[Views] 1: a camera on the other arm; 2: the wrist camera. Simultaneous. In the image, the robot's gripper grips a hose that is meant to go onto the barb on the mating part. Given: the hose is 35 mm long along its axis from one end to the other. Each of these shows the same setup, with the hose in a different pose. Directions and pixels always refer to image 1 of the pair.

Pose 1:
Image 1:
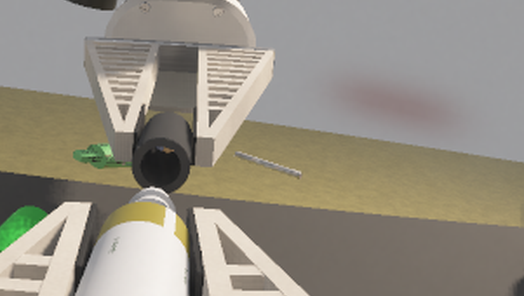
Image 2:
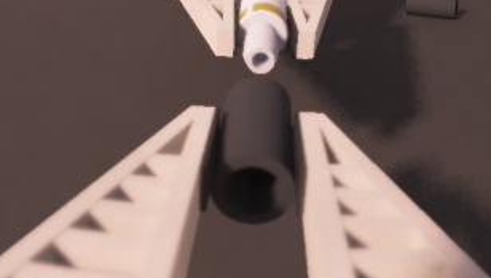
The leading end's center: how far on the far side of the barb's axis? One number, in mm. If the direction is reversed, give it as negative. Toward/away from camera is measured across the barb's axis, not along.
-0.1
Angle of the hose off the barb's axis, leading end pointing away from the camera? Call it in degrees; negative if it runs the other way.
0

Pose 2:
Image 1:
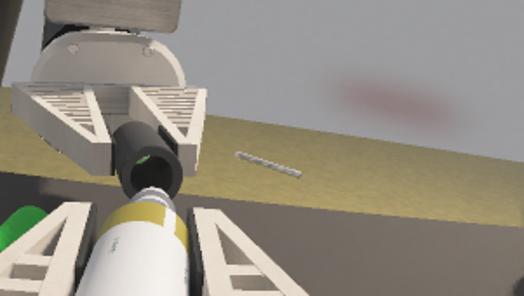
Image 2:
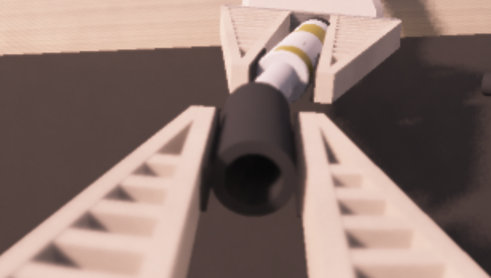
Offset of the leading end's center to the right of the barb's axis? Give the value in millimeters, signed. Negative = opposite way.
-1.5
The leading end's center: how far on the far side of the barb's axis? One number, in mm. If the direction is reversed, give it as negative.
-0.6
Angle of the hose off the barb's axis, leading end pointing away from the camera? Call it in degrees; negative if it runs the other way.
-5

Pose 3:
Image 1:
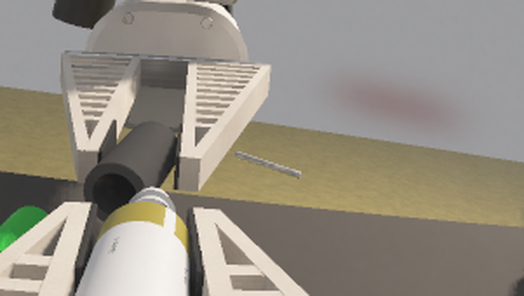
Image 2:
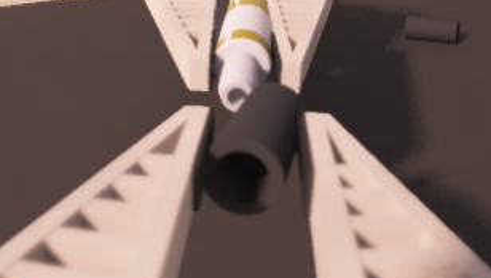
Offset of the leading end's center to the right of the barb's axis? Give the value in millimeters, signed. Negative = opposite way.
-8.8
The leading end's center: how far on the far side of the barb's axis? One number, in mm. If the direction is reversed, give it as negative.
2.9
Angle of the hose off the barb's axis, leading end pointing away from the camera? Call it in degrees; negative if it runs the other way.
7

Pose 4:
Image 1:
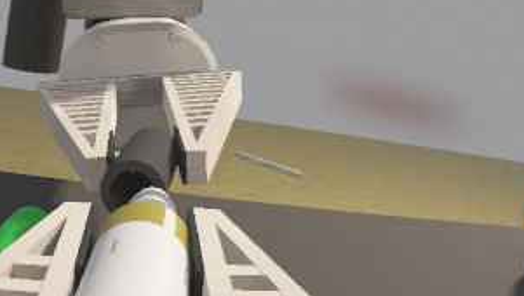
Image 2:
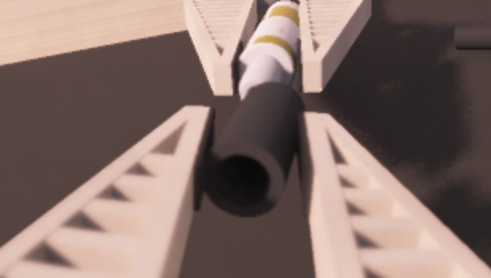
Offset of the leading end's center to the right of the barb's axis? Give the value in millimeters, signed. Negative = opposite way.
-5.1
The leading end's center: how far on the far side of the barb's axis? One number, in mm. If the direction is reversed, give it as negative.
1.9
